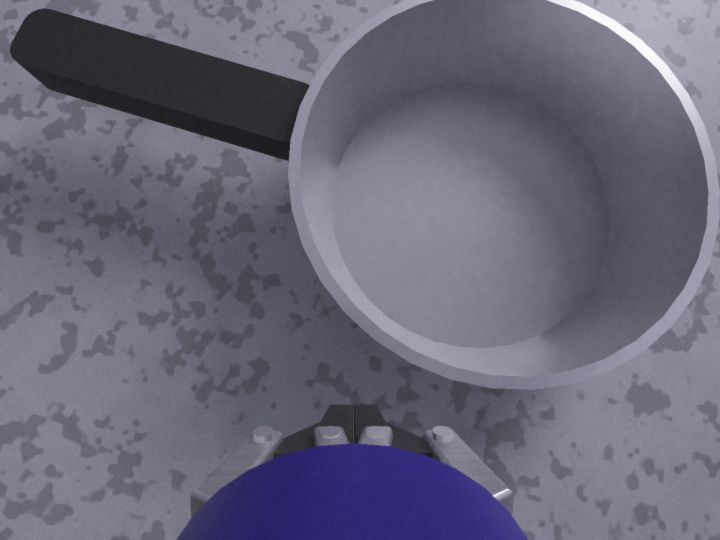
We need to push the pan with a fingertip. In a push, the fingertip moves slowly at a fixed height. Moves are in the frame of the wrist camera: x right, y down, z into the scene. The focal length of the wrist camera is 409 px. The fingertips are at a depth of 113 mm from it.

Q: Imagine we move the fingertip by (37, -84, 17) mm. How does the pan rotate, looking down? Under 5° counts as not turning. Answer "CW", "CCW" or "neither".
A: neither
